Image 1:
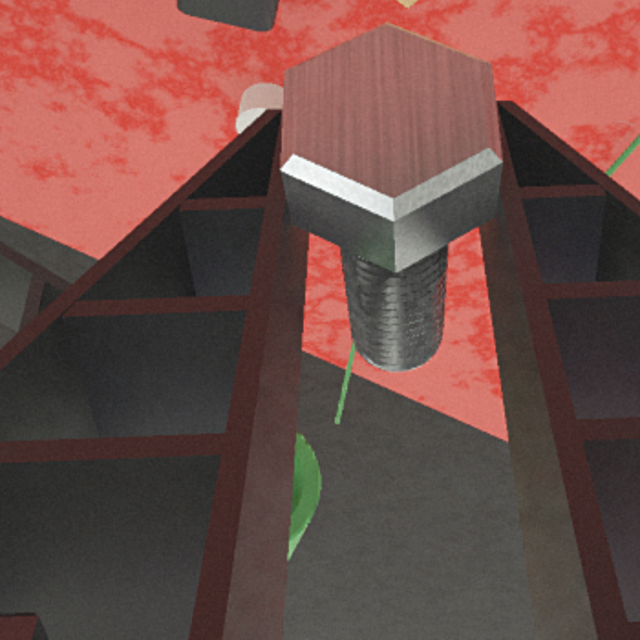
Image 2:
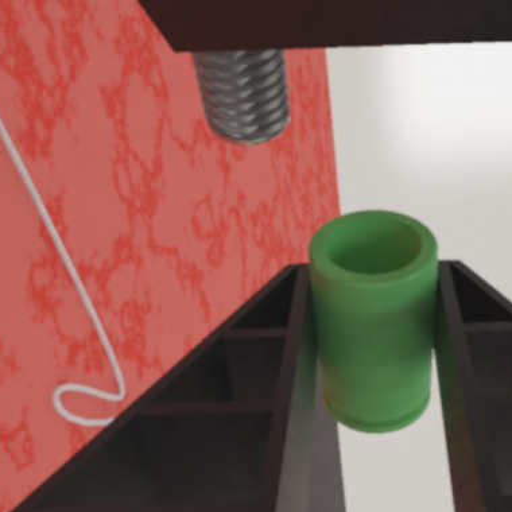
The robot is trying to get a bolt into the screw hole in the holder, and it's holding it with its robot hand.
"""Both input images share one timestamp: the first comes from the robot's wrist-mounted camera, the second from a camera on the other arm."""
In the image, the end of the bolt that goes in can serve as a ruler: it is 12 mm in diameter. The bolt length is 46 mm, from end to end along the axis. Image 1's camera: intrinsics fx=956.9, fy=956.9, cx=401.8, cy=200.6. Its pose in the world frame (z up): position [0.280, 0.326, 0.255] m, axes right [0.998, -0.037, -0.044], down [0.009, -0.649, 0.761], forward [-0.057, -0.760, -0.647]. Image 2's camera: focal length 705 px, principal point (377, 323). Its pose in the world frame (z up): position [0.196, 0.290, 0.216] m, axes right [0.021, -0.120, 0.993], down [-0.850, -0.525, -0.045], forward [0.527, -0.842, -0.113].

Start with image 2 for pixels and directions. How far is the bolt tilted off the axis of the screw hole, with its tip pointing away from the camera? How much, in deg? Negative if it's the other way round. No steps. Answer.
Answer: 14
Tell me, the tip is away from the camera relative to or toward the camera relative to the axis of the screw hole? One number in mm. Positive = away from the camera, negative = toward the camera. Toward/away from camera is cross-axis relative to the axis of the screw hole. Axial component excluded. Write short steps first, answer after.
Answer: Image 2: tip at (248, 118), screw hole at (372, 244)
Image 1: tip at (397, 330), screw hole at (250, 479)
Let g be the gap along the axis, d the offset away from image 2's camera, and s the offset to the right in image 2
s ≈ -15.3 mm
In image 2 it looks 18.0 mm out along the axis: 0.81 g + 0.58 d + 0.06 s = 18.0
In image 1 it looks 11.8 mm across the axis (right is positive): 0.94 d + 0.33 s = 11.8
Solving: g = 10.5 mm, d = 17.9 mm
=> 17.9
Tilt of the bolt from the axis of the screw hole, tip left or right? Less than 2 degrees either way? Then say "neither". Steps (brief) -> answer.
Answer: Tip at (248, 118)
10 mm back along its center line: (239, 57)
If it were straight, that would be at (238, 47)
The difference has a component of 1.2 px right
At about 7.77 px/mm, that's 1.2 / 7.77 = 0.2 mm
Its rear end leans asin(0.2 / 10) = 1° that way, so its tip points left
=> neither
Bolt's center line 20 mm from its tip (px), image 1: (395, 254)
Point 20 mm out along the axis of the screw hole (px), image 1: (270, 420)
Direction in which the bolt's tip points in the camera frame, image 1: [0.01, 0.53, 0.85]
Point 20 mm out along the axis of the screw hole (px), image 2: (369, 102)
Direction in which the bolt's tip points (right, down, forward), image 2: [-0.03, 0.55, 0.83]
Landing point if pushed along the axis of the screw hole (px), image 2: (258, 183)
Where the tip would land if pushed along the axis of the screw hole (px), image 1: (380, 364)
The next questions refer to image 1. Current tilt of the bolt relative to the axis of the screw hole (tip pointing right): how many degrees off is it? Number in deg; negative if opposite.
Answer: 12
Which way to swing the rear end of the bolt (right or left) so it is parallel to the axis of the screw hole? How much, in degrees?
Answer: 12 degrees right
